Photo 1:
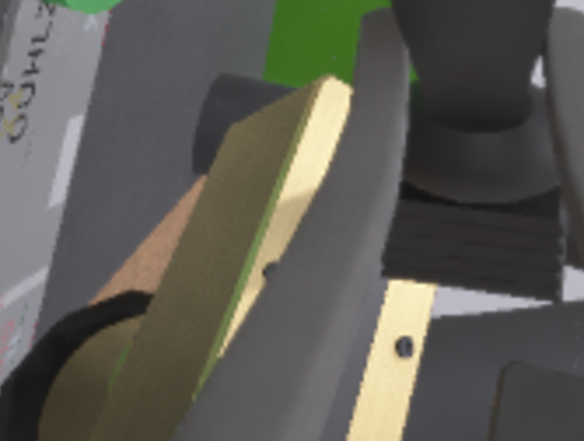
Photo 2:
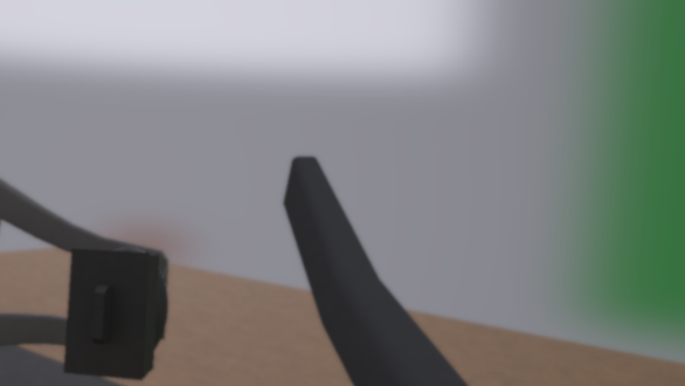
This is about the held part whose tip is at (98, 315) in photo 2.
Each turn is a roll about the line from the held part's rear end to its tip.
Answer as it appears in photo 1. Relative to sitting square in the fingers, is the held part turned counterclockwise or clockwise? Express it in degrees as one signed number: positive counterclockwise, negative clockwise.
-10

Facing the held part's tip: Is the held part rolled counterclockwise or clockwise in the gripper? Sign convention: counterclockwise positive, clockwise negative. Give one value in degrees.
10

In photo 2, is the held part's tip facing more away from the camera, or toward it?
Toward

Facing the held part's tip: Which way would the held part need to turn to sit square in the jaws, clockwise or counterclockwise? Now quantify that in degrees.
Clockwise, 10 degrees

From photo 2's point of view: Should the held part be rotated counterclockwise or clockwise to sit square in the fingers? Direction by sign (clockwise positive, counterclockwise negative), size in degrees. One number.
10
